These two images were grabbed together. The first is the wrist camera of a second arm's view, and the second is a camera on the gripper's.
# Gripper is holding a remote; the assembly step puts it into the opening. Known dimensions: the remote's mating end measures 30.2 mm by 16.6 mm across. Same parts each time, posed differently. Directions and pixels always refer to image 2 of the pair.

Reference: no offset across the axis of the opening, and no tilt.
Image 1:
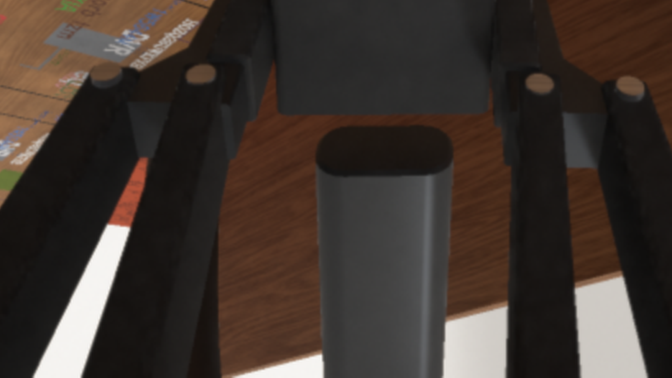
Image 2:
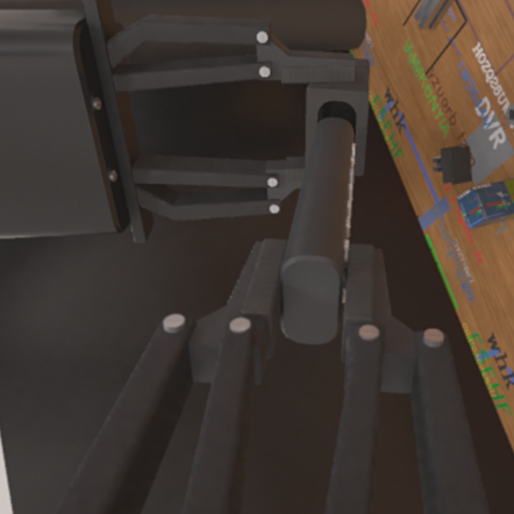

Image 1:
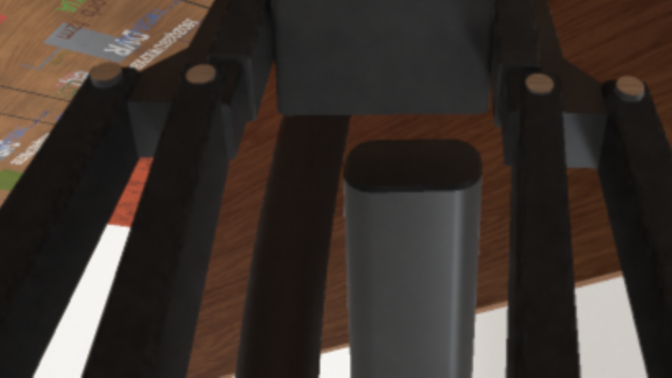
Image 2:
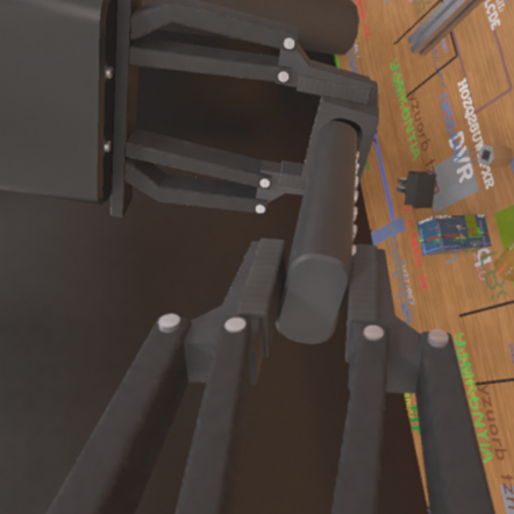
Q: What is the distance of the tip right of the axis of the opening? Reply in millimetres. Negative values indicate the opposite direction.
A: -2.4

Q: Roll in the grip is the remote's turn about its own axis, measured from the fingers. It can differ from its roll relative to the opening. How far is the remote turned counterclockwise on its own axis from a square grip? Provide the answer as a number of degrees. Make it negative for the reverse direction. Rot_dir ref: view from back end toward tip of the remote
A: -12

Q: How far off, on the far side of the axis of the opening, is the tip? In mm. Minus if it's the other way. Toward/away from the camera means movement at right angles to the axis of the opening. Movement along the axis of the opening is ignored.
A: -6.6

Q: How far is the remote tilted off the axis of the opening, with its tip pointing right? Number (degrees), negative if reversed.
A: 0
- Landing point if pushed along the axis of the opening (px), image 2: [335, 136]

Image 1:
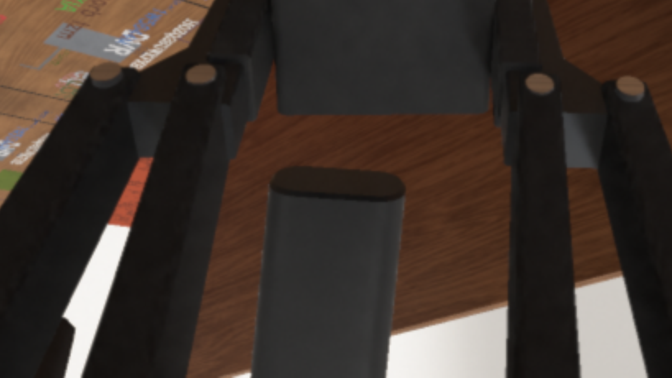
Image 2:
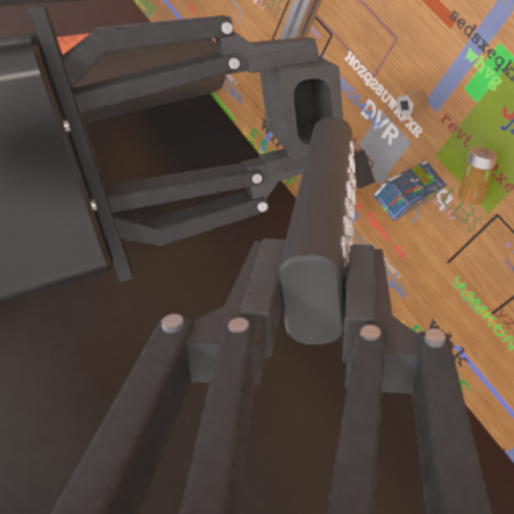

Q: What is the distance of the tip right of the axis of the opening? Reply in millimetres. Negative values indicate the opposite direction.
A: 1.1

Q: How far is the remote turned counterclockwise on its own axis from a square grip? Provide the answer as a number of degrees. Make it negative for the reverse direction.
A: 7

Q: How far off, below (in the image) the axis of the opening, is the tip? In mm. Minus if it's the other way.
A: 10.3

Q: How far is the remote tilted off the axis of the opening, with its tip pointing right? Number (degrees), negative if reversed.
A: 20
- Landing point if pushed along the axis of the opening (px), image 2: [317, 133]

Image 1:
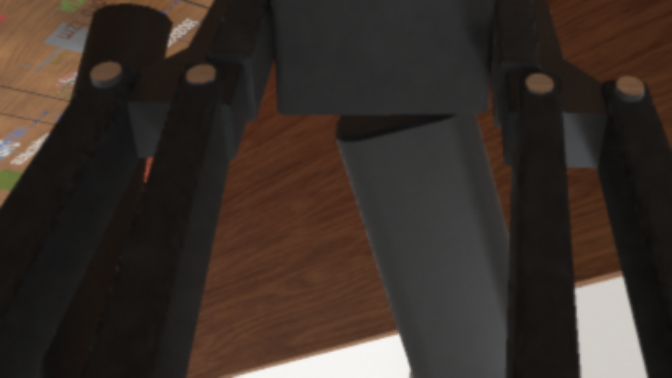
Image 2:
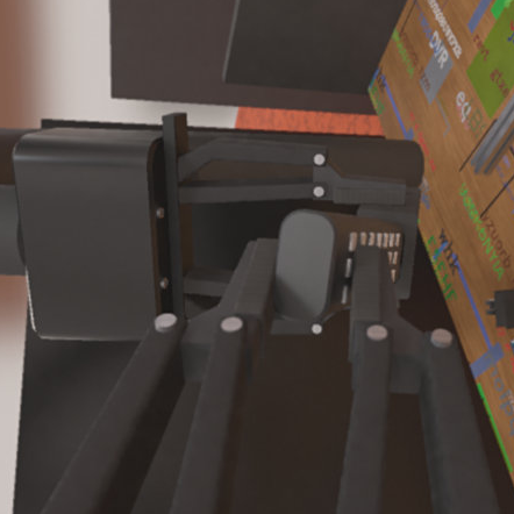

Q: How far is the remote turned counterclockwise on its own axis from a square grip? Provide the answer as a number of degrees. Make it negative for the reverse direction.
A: -4

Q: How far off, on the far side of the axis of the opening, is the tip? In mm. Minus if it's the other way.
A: -3.5

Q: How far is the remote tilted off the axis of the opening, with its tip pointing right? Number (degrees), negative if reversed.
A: 11
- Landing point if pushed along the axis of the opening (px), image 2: [384, 247]

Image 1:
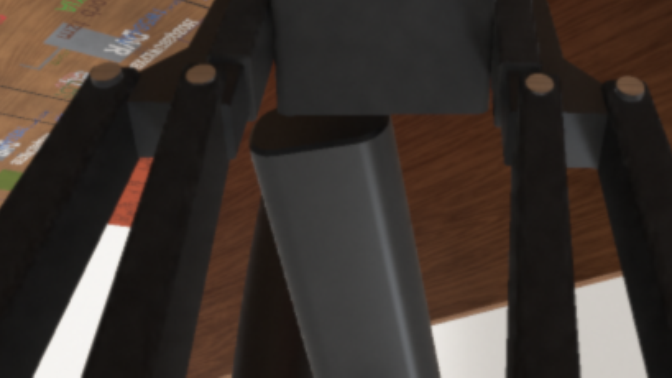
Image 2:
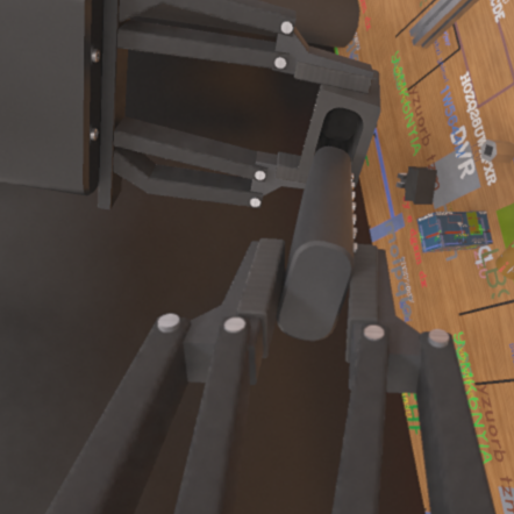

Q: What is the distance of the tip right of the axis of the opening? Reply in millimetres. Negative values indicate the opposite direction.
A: -2.6

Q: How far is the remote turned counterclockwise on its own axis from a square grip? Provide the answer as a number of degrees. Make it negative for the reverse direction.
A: -14

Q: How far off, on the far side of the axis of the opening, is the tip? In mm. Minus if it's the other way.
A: 13.9

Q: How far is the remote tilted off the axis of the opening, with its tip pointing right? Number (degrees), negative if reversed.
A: -1
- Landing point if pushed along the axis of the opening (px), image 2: [328, 168]
